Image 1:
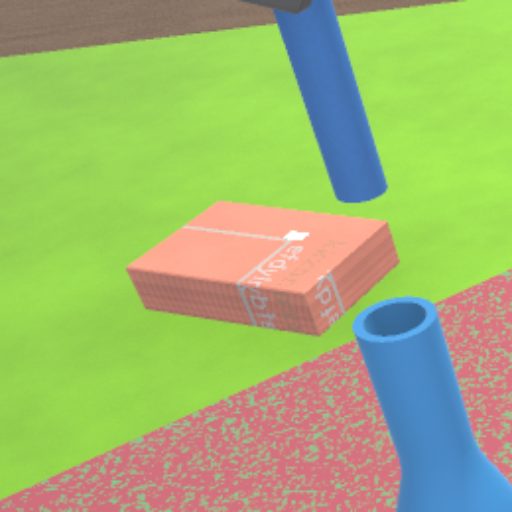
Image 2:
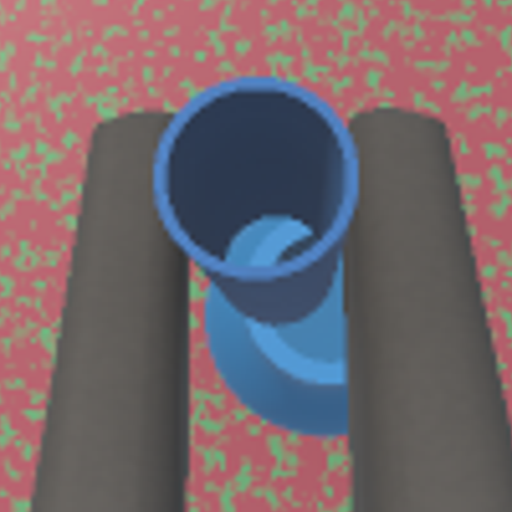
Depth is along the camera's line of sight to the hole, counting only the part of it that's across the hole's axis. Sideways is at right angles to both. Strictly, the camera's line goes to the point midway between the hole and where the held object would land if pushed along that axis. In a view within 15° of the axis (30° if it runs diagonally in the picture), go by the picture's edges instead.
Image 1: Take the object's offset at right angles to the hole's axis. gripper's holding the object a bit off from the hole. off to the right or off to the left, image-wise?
to the right
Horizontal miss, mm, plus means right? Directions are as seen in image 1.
1.3 mm
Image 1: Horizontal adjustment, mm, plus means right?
-1.3 mm
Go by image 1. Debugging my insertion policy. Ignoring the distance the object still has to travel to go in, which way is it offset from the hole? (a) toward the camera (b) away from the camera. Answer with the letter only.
b
